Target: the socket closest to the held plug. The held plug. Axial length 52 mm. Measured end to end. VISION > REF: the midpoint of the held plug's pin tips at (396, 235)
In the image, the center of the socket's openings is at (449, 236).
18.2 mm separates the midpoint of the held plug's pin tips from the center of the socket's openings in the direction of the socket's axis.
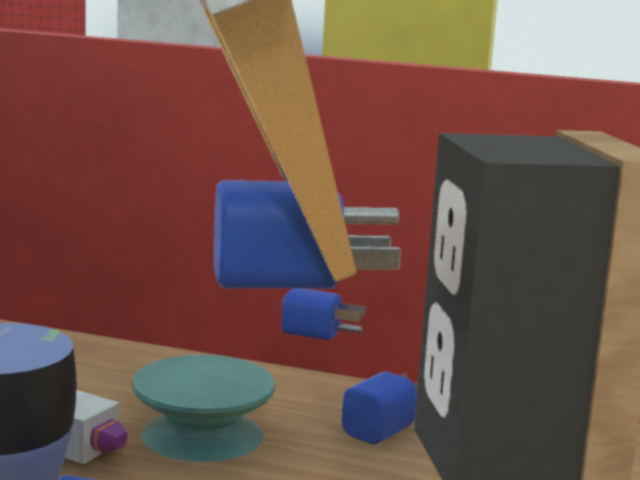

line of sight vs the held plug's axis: 77°
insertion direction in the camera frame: [0.99, 0.01, 0.16]
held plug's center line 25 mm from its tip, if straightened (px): (311, 234)
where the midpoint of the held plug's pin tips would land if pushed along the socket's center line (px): (456, 236)
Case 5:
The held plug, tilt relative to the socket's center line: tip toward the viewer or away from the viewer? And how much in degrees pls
0°
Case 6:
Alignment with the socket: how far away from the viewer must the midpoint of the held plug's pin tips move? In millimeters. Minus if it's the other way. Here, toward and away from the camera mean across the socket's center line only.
7.9
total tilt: 0°
